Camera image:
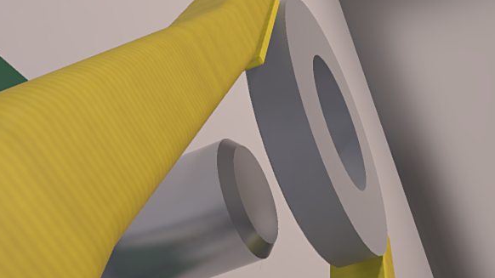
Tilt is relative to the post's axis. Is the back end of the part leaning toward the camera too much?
Yes
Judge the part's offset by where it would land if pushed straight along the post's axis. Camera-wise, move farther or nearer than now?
Nearer
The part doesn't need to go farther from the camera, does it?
No, it doesn't.
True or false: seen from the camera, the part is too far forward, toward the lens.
False
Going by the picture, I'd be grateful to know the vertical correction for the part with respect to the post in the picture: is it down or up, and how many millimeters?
Down, 6.7 mm
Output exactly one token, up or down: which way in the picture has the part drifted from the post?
up
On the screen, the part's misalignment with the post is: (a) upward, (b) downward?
(a) upward
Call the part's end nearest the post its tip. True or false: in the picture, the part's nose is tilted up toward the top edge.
True
